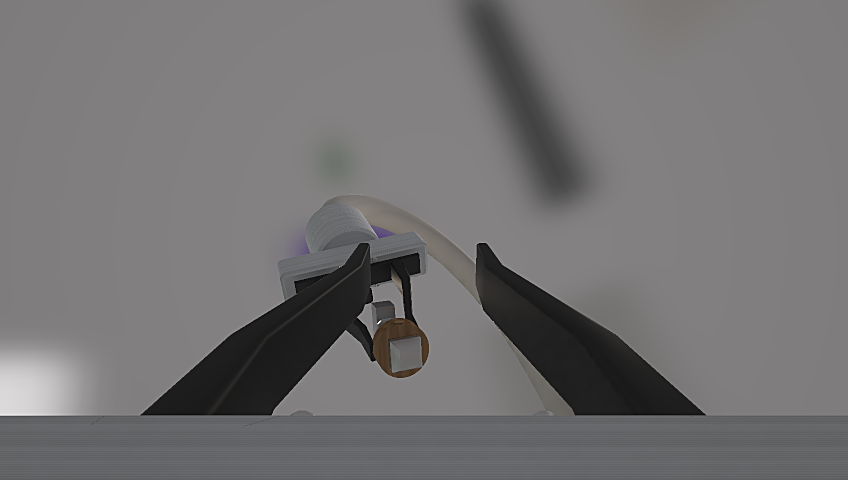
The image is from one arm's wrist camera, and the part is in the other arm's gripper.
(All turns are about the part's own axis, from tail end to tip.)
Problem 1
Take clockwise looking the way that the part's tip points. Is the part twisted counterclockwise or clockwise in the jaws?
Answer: counterclockwise
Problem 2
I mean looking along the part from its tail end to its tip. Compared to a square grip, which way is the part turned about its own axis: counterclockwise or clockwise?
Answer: counterclockwise
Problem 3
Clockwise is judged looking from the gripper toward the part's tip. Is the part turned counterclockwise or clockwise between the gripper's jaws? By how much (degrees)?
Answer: counterclockwise, 6°
